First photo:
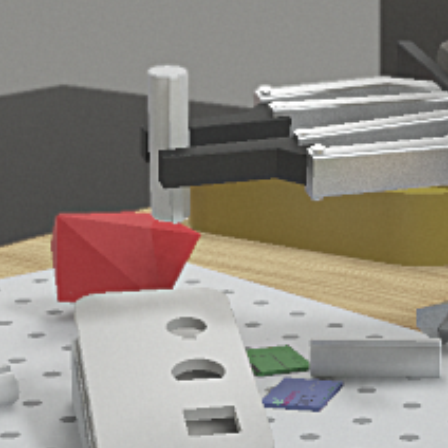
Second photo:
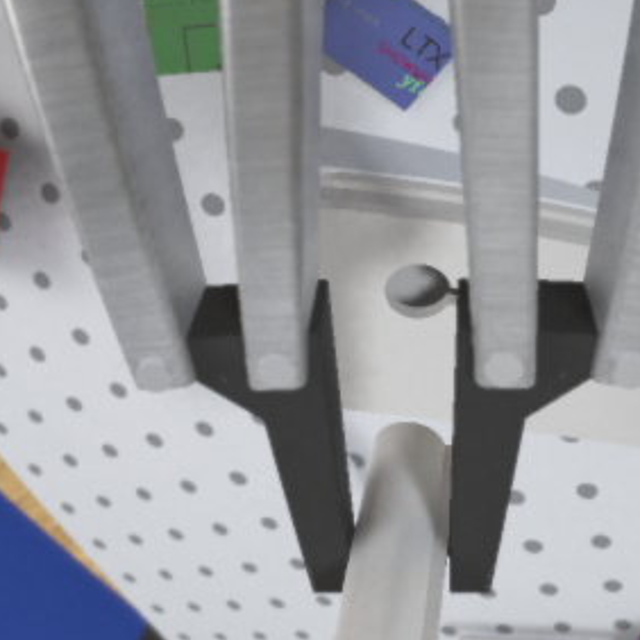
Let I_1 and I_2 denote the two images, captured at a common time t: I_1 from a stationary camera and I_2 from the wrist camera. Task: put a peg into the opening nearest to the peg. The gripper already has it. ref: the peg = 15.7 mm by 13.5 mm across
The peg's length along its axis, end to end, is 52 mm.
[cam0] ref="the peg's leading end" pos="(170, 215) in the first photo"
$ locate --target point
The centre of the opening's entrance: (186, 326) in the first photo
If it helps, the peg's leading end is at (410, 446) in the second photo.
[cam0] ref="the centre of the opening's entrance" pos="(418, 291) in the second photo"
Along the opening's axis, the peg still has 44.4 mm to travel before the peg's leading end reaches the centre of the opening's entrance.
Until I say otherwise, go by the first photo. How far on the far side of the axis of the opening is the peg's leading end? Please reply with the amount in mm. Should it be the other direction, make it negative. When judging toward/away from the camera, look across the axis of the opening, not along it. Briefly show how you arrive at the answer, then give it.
The first photo: leading end at (170, 215), opening at (186, 326)
The second photo: leading end at (410, 446), opening at (418, 291)
Let g be the gap along the axis, d the offset away from the first photo's camera, and s the offset to the right in the first photo
s ≈ -5.2 mm
In the first photo it looks 38.9 mm out along the axis: 0.88 g + 0.48 d = 38.9
In the second photo it looks -1.1 mm across the axis (right is positive): -0.97 d + 0.26 s = -1.1
Solving: g = 44.3 mm, d = -0.3 mm
Final answer: -0.3
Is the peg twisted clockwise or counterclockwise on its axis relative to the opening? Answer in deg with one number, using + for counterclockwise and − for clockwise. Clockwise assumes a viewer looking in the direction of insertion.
9
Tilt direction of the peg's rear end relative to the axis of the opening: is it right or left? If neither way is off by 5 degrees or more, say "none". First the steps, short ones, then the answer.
Leading end at (170, 215)
50 mm back along its center line: (167, 77)
If it were straight, that would be at (169, 81)
The difference has a component of 2.2 px left
At about 2.99 px/mm, that's 2.2 / 2.99 = 0.7 mm
Its rear end leans asin(0.7 / 50) = 1° that way, so its leading end points right
Final answer: none
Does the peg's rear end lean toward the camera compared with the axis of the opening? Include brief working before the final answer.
Leading end at (170, 215)
50 mm back along its center line: (167, 77)
If it were straight, that would be at (169, 81)
The difference has a component of 5.3 px away from the camera
At about 1.06 px/mm, that's 5.3 / 1.06 = 5.0 mm
Its rear end leans asin(5.0 / 50) = 6° that way, so its leading end points toward the camera
Final answer: no
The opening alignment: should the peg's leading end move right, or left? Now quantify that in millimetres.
5.2 mm right
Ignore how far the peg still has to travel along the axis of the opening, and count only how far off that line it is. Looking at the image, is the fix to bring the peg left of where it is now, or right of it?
The fix is to bring it right.
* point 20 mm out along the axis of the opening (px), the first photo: (186, 277)
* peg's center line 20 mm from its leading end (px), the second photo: (396, 529)
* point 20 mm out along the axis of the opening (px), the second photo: (417, 345)
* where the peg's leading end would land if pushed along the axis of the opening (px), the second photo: (413, 310)
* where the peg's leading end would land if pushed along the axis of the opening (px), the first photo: (171, 327)
